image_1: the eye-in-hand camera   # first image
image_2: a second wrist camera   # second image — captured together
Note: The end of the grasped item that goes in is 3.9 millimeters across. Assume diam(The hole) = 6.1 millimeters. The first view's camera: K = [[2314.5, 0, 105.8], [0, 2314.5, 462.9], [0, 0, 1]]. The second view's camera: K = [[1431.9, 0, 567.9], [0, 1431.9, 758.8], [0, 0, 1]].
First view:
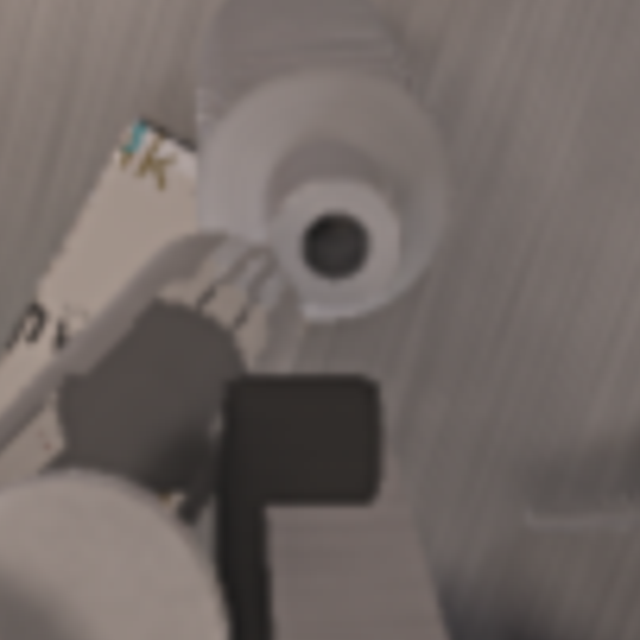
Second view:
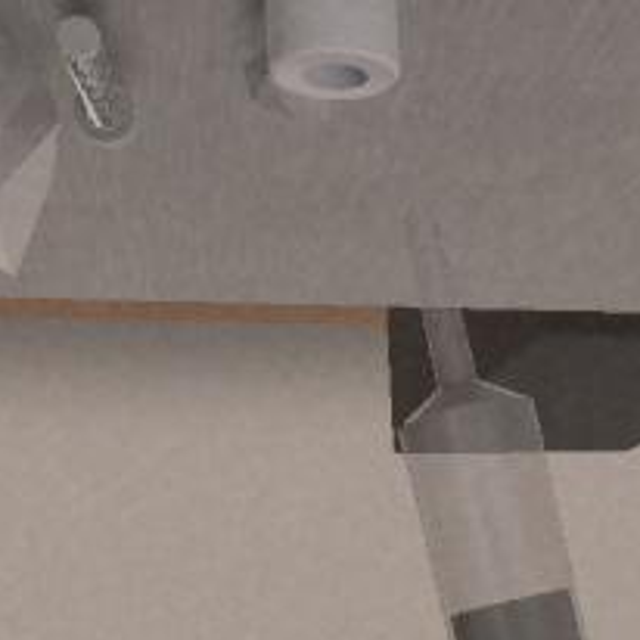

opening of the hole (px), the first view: (335, 246)
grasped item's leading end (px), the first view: (258, 261)
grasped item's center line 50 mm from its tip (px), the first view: (118, 444)
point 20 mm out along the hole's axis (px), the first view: (349, 306)
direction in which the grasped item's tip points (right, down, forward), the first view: [0.23, -0.30, 0.92]
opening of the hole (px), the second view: (335, 77)
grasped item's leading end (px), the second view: (418, 216)
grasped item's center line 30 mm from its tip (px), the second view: (493, 532)
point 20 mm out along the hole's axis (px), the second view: (346, 300)
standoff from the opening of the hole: 12.2 mm
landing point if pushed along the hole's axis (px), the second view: (411, 80)
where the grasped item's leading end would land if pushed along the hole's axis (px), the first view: (255, 227)
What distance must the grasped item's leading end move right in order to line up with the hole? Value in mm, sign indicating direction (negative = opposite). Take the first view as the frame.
6.9
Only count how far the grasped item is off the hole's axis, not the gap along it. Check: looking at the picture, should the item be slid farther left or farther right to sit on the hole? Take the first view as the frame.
Farther right
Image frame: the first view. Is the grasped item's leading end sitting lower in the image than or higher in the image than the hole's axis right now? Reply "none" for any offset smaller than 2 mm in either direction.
none
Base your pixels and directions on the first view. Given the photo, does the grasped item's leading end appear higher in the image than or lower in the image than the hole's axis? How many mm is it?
higher, 1.6 mm
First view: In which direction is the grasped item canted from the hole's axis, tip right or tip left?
right
